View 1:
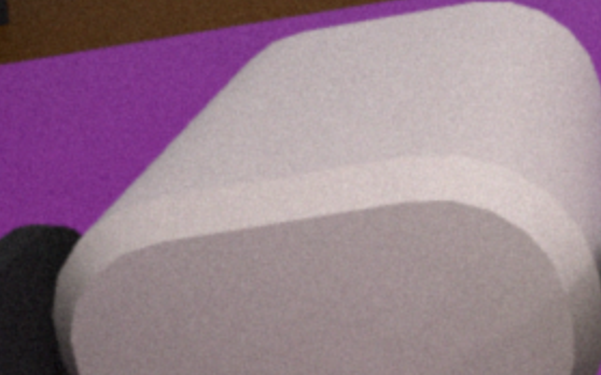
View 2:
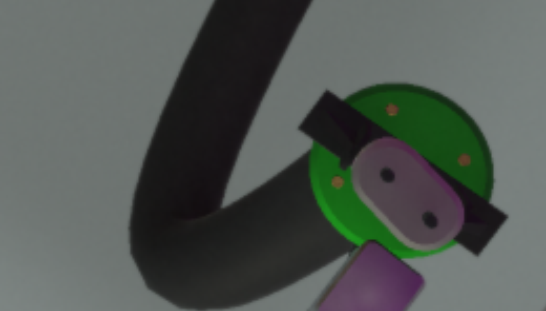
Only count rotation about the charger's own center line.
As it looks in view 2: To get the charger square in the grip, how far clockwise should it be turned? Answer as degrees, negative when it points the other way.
-12

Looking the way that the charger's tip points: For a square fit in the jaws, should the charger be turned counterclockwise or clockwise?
Clockwise

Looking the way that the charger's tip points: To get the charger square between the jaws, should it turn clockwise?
Yes

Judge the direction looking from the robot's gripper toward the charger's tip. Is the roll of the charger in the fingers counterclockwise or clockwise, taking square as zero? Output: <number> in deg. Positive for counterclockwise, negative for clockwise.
12
